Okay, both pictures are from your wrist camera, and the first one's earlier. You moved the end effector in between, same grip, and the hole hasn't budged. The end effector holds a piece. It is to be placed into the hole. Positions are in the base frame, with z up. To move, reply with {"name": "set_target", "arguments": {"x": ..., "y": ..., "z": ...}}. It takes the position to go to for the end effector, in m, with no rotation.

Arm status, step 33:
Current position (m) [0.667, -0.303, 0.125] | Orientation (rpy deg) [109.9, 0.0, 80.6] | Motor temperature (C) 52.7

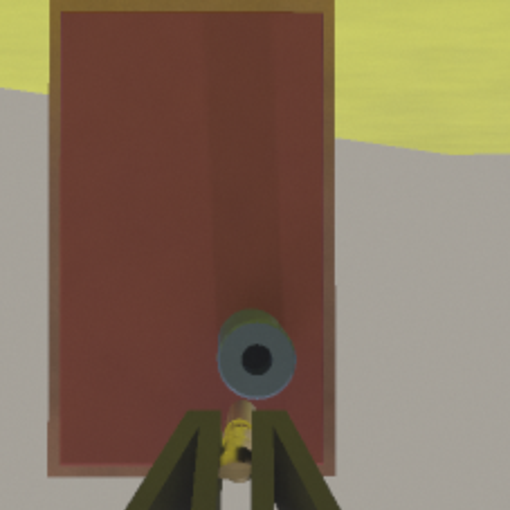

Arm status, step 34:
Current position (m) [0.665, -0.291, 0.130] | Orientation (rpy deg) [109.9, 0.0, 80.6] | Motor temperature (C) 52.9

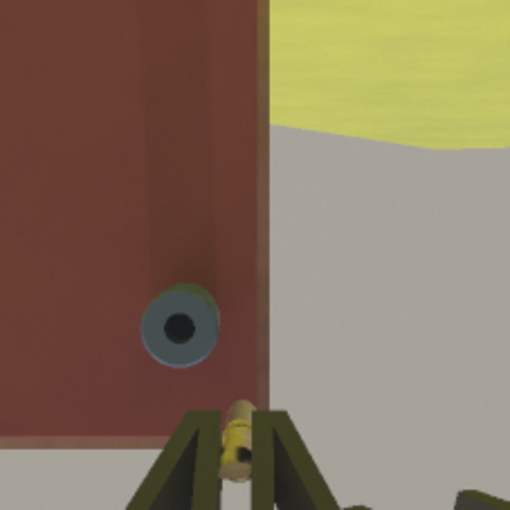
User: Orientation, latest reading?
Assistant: [109.9, 0.0, 80.6]
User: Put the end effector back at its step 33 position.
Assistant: {"name": "set_target", "arguments": {"x": 0.667, "y": -0.303, "z": 0.125}}
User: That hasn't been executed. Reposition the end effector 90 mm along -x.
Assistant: {"name": "set_target", "arguments": {"x": 0.575, "y": -0.291, "z": 0.130}}
